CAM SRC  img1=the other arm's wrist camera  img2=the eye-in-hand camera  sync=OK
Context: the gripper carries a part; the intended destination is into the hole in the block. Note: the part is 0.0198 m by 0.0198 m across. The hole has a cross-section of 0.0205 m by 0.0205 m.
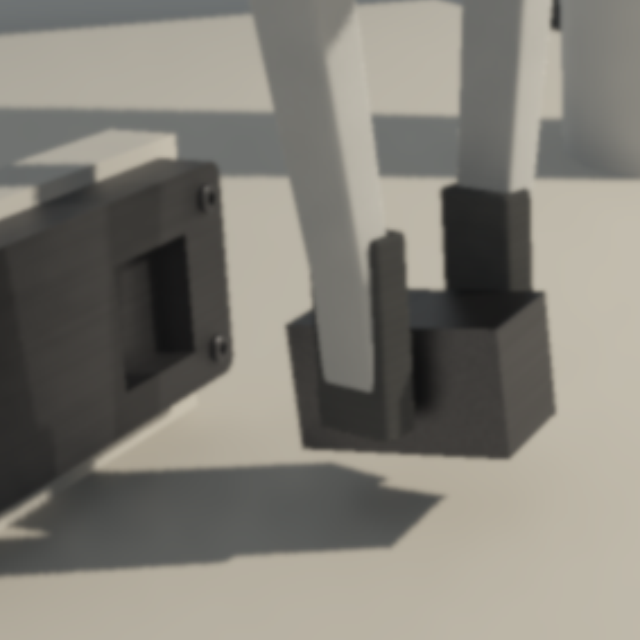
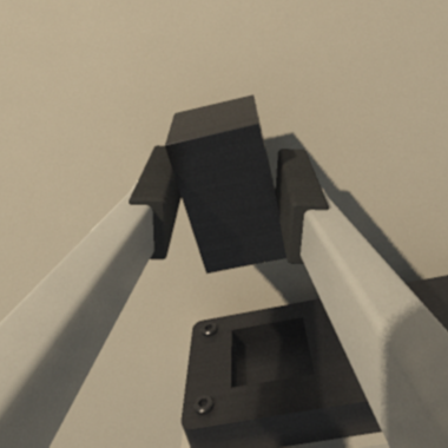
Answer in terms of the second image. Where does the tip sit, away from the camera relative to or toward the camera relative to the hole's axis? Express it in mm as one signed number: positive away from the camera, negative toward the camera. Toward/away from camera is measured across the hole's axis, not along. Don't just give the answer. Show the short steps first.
The second image: tip at [246, 241], hole at [269, 350]
The first image: tip at [323, 366], hole at [156, 311]
Let g be the gap along the axis, d the offset away from the second image's camera, and s the offset to the right in the second image
s ≈ 1.2 mm
In the second image it looks 25.8 mm out along the axis: 0.74 g + 0.67 d = 25.8
In the first image it looks 5.8 mm across the axis (down is positive): 0.89 d + 0.45 s = 5.8
Solving: g = 29.5 mm, d = 5.9 mm
Final answer: 5.9
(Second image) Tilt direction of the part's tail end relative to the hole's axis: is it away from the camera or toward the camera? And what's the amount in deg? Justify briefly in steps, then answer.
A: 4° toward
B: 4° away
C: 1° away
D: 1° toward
If it were straight, the part would be seen about 60° from end-on
It's seen about 56° from end-on
Its tail end leans 60 - 56 = 4° toward the camera, so its tip points away from the camera
Final answer: A
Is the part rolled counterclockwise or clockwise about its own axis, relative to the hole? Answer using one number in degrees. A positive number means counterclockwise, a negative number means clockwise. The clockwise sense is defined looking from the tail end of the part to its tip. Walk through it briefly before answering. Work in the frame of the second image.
Across its tip, its midline runs from [207, 249] to [284, 234]
Matched to the hole, that would run from [207, 249] to [284, 234]
So it's rolled about 0°
Final answer: 0
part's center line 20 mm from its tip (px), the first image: [442, 370]
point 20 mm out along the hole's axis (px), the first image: [268, 323]
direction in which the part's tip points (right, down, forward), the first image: [-0.94, -0.03, 0.34]
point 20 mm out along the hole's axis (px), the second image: [252, 287]
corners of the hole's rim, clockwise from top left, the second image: [231, 330], [303, 317], [314, 373], [230, 387]
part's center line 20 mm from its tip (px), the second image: [227, 172]
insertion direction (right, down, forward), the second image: [0.24, 0.91, 0.34]
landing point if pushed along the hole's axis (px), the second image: [269, 333]
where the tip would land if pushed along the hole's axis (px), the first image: [158, 347]
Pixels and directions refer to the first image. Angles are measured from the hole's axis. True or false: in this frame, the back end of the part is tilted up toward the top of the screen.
True
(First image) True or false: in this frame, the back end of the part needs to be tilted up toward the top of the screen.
False
